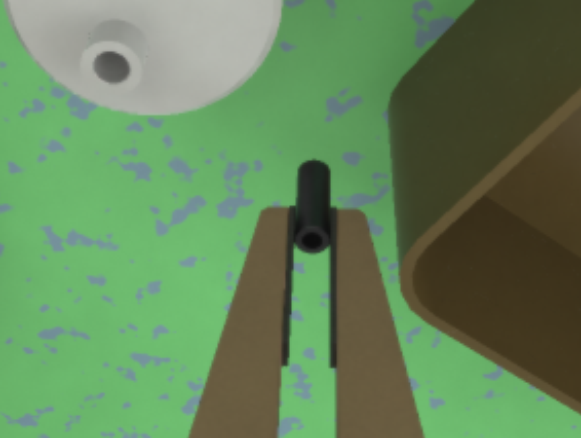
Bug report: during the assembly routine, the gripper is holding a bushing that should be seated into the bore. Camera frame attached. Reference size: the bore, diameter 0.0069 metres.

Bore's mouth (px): (111, 68)
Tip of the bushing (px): (314, 173)
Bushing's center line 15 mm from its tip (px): (312, 222)
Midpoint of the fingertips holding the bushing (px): (312, 217)
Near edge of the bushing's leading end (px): (317, 160)
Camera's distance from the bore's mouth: 21.0 cm
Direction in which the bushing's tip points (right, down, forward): [0.06, -0.59, 0.81]
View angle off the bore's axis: 33°

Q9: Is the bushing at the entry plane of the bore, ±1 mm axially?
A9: No
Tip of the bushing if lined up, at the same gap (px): (105, 88)
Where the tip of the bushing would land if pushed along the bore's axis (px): (314, 152)

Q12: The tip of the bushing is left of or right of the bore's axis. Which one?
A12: Right

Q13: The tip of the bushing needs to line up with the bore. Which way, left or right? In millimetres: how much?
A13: 41.2 mm left

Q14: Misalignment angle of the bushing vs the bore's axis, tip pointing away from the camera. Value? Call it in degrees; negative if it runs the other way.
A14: 0

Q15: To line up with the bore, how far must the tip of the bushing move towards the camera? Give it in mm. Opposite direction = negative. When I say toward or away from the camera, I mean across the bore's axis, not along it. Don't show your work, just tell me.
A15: 11.4

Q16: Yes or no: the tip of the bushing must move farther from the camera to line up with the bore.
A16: No
